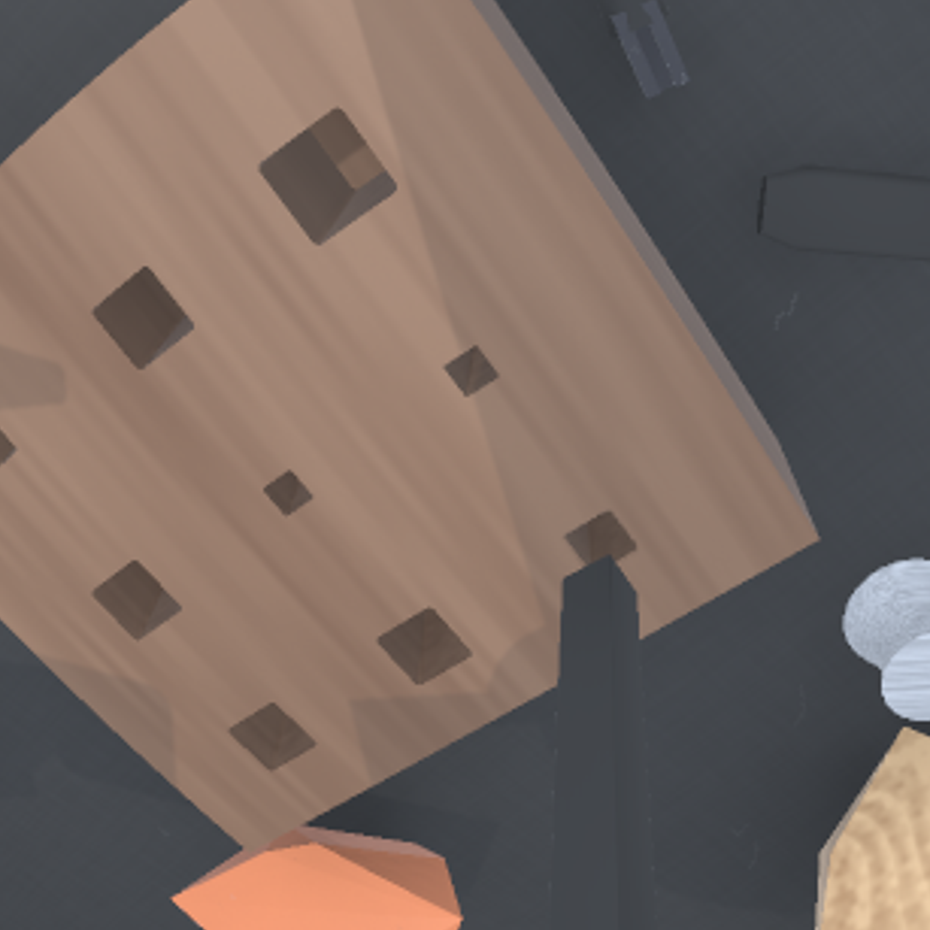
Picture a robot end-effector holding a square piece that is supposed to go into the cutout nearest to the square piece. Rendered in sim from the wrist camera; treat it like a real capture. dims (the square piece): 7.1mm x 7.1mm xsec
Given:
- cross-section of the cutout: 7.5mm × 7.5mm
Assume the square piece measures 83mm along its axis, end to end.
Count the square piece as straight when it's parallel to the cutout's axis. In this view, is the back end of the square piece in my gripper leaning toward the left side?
Yes

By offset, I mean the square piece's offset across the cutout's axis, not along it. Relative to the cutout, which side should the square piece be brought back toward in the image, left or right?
Right

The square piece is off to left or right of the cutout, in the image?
Left

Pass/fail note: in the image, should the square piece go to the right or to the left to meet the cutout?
To the right

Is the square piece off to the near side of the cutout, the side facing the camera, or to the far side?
near

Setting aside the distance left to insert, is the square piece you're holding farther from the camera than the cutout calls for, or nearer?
Nearer
